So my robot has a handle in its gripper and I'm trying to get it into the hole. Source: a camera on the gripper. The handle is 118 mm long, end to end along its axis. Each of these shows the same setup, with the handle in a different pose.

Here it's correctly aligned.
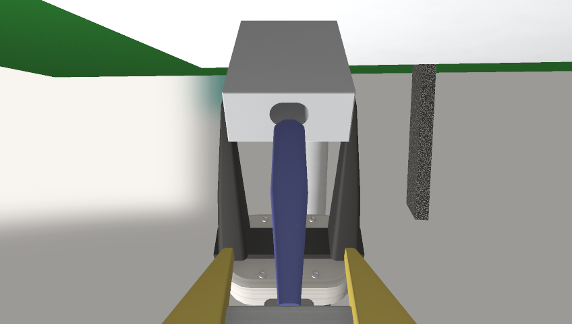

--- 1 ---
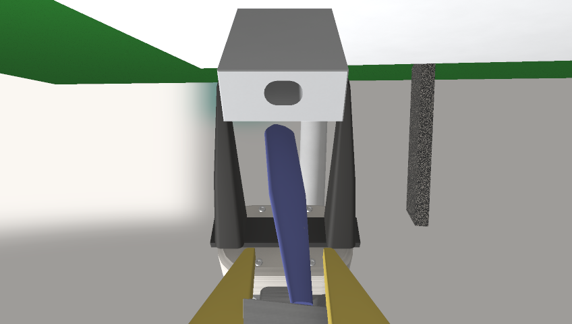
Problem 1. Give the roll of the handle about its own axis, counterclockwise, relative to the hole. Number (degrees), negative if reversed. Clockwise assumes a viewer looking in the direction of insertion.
-19
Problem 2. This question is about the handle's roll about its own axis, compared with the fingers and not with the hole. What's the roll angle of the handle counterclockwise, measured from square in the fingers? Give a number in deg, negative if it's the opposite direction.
-19
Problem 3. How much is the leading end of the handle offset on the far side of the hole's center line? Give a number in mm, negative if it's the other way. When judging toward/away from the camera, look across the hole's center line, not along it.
8

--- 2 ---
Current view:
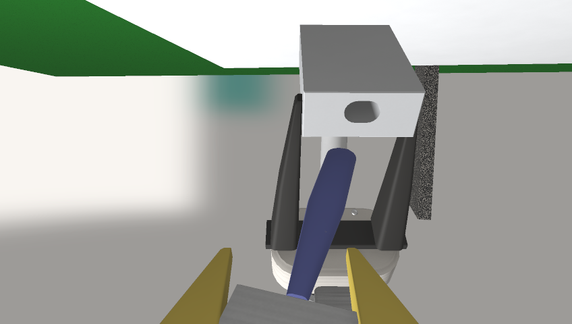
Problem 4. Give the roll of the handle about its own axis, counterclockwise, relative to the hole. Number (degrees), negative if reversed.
0
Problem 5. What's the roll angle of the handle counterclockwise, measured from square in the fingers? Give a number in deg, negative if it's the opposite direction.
-1
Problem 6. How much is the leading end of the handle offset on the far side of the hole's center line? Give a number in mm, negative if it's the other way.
1

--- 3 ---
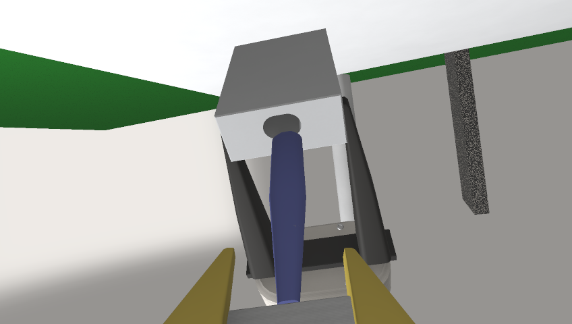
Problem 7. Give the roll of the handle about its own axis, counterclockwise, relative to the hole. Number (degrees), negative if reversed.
0
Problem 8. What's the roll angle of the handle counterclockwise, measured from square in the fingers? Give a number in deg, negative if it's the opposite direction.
11

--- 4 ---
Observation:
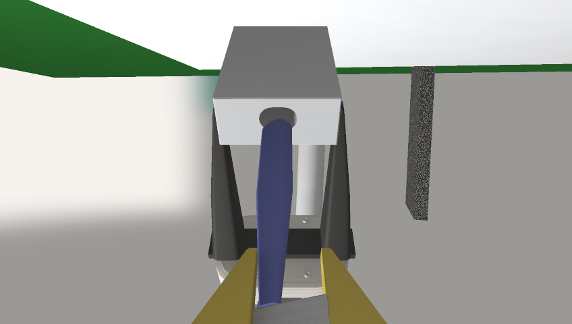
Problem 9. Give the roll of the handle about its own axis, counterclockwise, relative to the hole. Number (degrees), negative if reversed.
22
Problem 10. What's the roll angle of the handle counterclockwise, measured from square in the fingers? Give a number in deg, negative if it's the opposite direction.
22
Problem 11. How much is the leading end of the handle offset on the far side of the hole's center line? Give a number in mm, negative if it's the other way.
-4
